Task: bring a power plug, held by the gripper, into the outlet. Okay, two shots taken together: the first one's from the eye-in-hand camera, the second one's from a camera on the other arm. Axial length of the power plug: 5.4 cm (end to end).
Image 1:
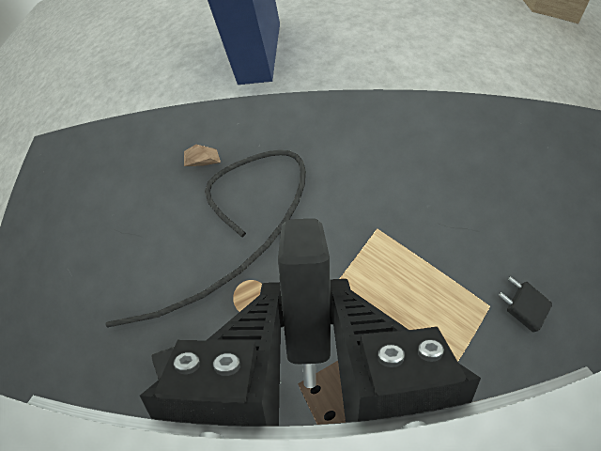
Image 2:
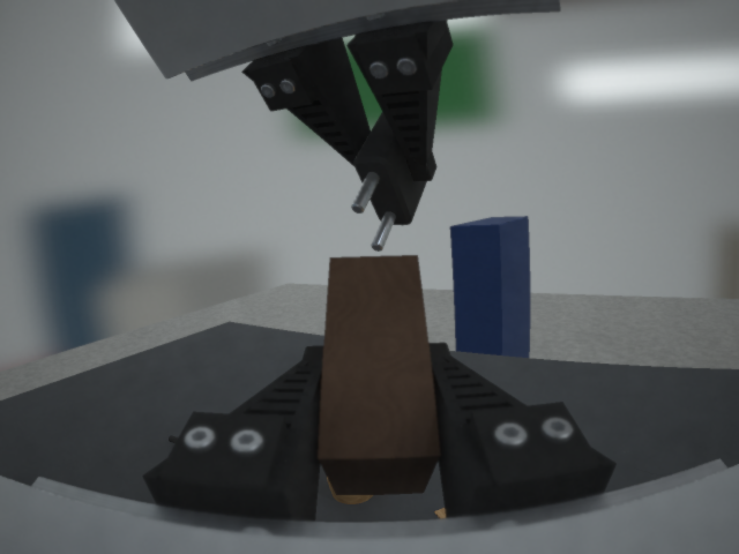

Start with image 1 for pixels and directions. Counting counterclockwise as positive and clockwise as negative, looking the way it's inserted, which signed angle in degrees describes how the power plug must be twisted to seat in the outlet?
17°
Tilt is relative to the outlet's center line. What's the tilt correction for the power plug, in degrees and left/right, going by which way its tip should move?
20° right
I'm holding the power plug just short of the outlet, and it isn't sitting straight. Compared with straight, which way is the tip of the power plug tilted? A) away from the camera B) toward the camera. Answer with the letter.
A
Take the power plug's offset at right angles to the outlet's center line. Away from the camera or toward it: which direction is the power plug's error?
Toward the camera.
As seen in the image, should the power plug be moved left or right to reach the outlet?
Left
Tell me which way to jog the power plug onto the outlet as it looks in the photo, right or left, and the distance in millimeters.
Left, 3.4 millimeters
